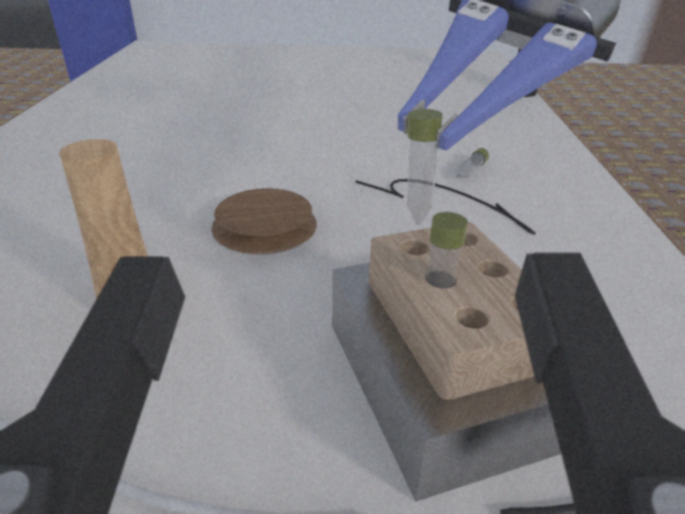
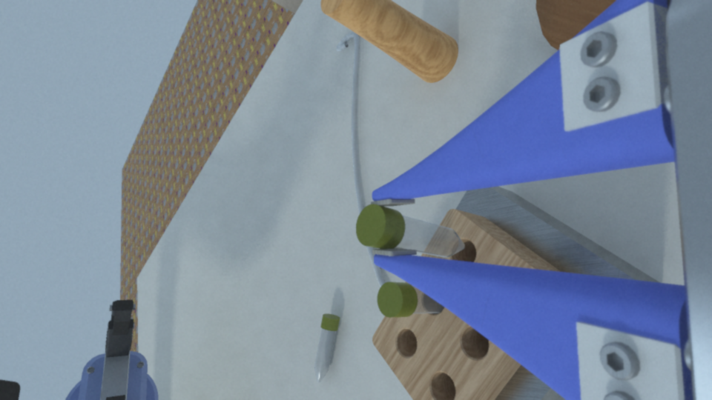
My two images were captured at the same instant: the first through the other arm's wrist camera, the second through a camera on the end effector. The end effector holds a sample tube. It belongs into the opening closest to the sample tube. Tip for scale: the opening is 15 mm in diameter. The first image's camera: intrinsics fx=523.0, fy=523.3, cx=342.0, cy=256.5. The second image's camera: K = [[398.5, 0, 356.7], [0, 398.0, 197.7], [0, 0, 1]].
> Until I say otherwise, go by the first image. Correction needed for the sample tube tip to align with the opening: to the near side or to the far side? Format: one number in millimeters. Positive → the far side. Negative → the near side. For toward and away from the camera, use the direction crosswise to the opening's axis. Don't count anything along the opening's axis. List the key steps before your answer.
The first image: tip at (418, 223), opening at (414, 247)
The second image: tip at (461, 246), opening at (462, 253)
Let g be the gap along the axis, d the offset away from the first image's camera, and s the offset to the right in the first image
s ≈ 0.5 mm
In the first image it looks 13.2 mm out along the axis: 0.84 g + 0.54 d = 13.2
In the second image it looks 0.9 mm out along the axis: 0.55 g - 0.71 d - 0.44 s = 0.9
Solving: g = 11.2 mm, d = 7.1 mm
Answer: -7.1
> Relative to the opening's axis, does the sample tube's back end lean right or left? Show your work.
Tip at (418, 223)
50 mm back along its center line: (423, 137)
If it were straight, that would be at (428, 137)
The difference has a component of 4.6 px left
At about 2.01 px/mm, that's 4.6 / 2.01 = 2.3 mm
Its back end leans asin(2.3 / 50) = 3° that way, so its tip points right
Answer: Left
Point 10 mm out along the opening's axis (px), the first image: (416, 231)
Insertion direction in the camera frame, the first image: [-0.02, 0.82, 0.57]
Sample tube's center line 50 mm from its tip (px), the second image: (391, 229)
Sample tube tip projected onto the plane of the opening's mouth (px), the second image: (474, 248)
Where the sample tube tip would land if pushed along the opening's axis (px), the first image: (416, 240)
